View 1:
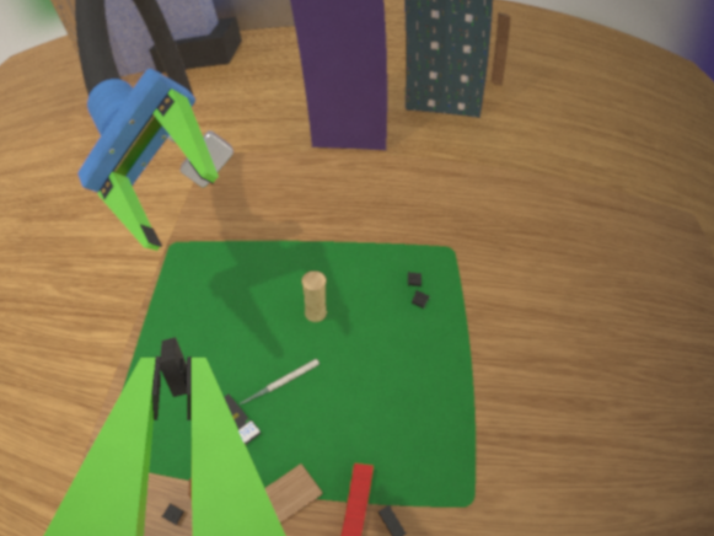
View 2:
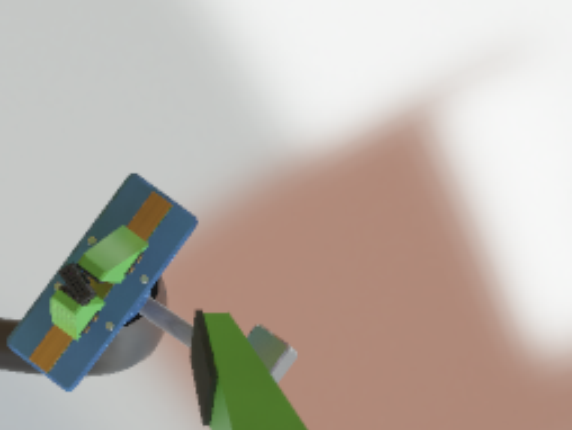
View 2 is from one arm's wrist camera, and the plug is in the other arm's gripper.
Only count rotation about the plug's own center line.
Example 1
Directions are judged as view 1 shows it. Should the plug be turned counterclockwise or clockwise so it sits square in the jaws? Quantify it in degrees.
Clockwise, 18°
